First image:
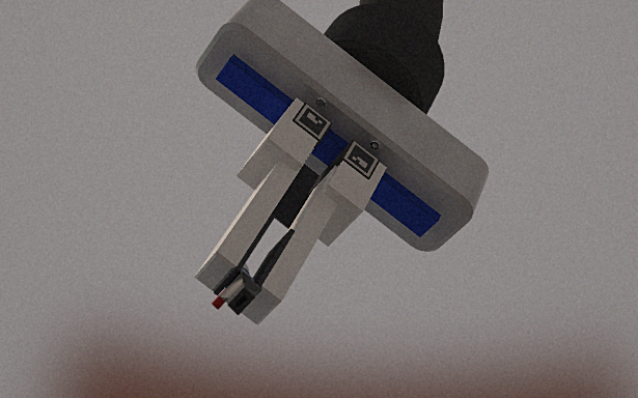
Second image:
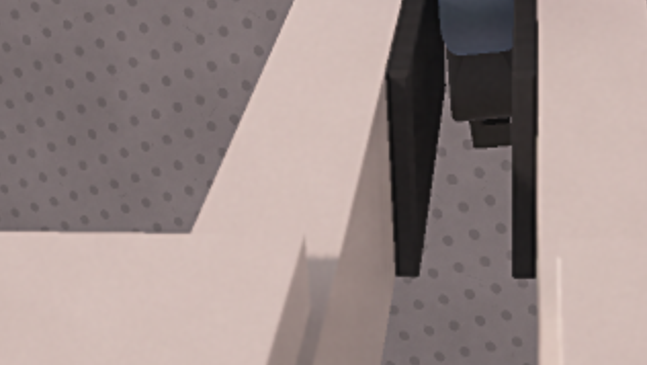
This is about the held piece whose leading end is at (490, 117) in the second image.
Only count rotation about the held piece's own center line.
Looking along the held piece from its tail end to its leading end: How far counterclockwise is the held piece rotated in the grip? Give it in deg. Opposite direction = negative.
6

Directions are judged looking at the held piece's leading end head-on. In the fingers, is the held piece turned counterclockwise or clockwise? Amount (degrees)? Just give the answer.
clockwise, 6 degrees

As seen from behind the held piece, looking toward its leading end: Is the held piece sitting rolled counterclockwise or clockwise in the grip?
counterclockwise

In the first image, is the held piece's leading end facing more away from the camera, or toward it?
toward
